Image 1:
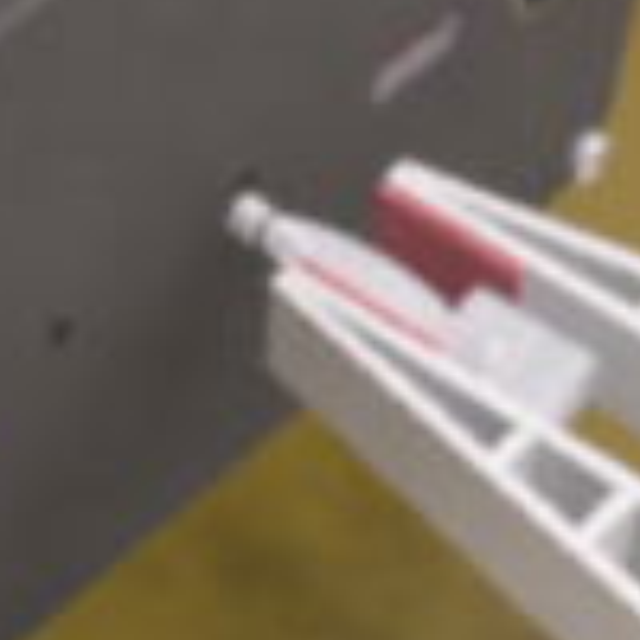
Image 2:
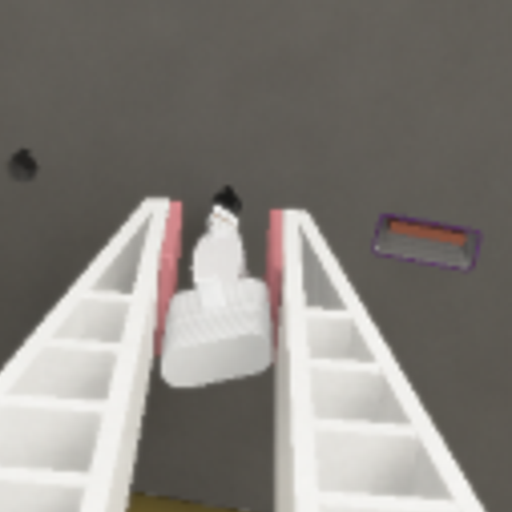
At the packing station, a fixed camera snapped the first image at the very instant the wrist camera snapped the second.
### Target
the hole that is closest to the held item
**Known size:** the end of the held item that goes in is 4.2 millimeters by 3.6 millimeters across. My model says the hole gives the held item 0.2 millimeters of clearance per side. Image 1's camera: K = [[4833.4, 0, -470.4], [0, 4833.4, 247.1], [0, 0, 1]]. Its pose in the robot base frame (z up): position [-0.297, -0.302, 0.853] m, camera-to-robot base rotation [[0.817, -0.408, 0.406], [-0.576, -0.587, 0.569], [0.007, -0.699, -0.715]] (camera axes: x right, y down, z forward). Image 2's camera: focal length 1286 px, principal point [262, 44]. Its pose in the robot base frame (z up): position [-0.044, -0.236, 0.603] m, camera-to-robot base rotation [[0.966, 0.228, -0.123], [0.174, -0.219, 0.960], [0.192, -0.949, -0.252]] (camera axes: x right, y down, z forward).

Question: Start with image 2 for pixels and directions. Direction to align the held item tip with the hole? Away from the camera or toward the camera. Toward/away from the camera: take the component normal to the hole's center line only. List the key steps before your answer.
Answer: Image 2: tip at [221, 222], hole at [225, 205]
Image 1: tip at [239, 212], hole at [241, 193]
Let g be the gap along the axis, d the offset away from image 2's camera, and s the offset to the right in image 2
s ≈ -0.3 mm
In image 2 it looks 2.2 mm out along the axis: 0.37 g + 0.93 d = 2.2
In image 1 it looks 0.8 mm out along the axis: 0.92 g + 0.32 d + 0.22 s = 0.8
Solving: g = 0.1 mm, d = 2.3 mm
Answer: toward
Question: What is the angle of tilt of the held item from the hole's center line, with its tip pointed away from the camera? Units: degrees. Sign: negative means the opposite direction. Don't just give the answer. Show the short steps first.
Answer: If it were straight, the held item would be seen about 23° from end-on
It's seen about 22° from end-on
Its back end leans 23 - 22 = 1° toward the camera, so its tip points away from the camera
Answer: 1
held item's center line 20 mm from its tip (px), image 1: [418, 320]
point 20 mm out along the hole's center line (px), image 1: [417, 306]
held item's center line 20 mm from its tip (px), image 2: [219, 291]
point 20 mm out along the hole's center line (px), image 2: [219, 273]
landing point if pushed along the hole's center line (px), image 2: [221, 222]
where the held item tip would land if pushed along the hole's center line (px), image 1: [238, 211]
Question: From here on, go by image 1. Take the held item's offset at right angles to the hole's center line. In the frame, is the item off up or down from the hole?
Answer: down
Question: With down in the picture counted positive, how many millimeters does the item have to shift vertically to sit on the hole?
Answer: -1.6 mm
